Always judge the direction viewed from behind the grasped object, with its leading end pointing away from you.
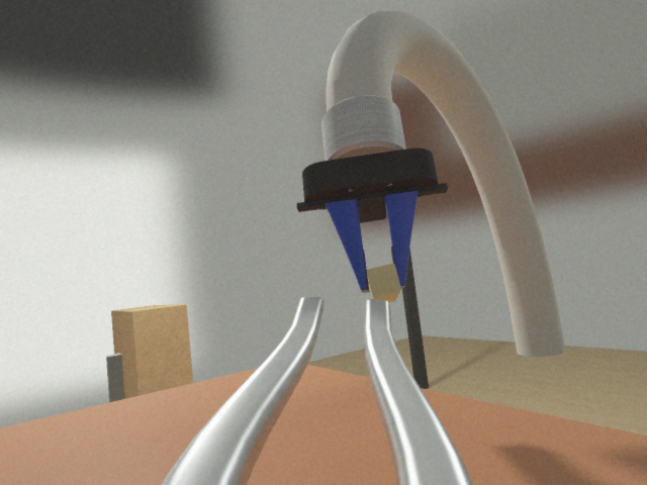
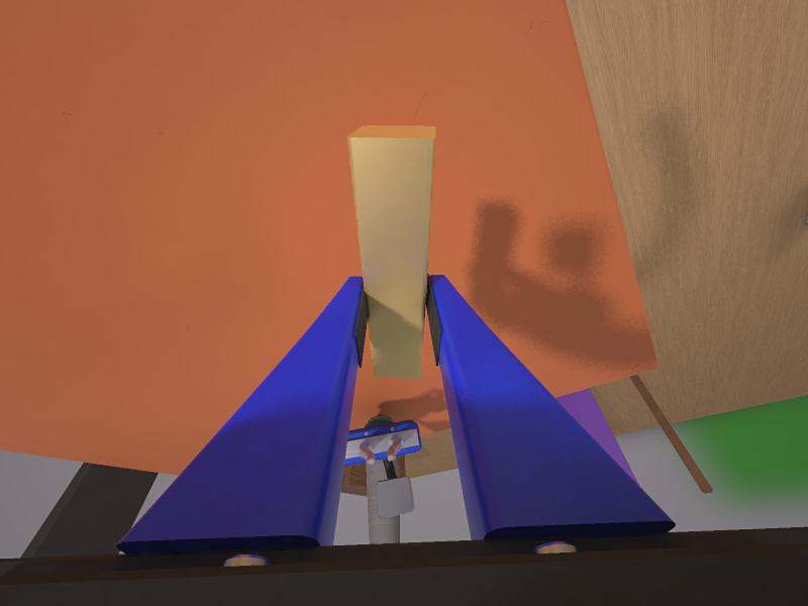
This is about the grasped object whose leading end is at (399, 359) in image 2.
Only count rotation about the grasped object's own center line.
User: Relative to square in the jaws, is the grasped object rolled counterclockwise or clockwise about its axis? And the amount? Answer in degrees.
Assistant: 7 degrees clockwise
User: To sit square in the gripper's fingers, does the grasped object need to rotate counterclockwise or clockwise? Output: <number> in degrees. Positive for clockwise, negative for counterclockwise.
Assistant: -7
